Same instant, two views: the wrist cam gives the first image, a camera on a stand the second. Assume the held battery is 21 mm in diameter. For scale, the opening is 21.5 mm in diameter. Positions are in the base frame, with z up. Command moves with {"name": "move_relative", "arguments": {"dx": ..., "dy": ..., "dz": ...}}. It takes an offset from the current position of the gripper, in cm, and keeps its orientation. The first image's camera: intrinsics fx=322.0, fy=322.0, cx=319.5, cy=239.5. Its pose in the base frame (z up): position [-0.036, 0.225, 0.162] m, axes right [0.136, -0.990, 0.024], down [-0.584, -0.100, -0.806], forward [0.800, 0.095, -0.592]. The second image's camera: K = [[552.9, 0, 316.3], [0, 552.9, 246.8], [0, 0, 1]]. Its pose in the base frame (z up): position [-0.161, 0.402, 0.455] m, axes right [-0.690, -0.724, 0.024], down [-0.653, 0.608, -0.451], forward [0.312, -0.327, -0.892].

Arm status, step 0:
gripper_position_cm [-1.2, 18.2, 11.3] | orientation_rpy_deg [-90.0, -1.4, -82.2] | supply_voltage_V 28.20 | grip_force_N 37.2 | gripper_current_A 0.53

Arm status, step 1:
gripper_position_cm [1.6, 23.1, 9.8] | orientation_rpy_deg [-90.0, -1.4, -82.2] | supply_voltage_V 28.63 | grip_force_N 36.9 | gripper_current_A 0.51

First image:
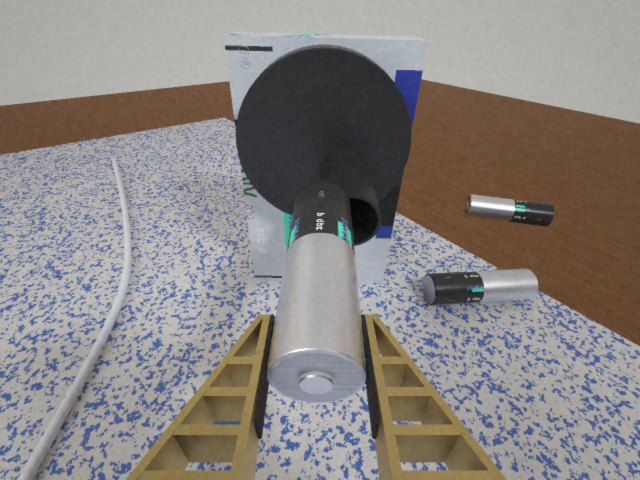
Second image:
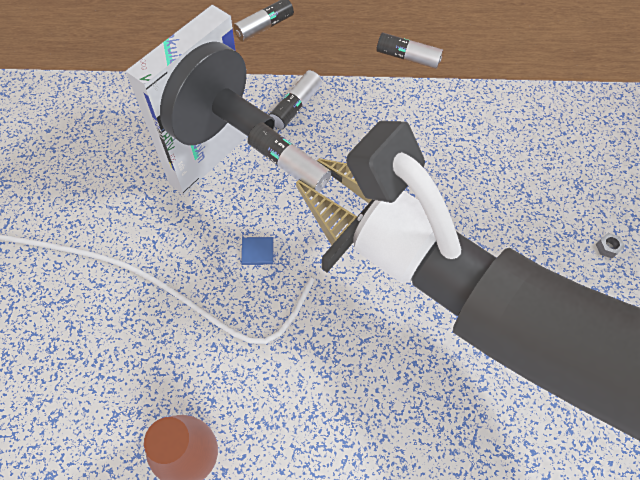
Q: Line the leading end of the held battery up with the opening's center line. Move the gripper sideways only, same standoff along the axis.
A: {"name": "move_relative", "arguments": {"dx": 0.2, "dy": -1.1, "dz": -0.8}}
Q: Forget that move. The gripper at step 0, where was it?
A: [-1.2, 18.2, 11.3]
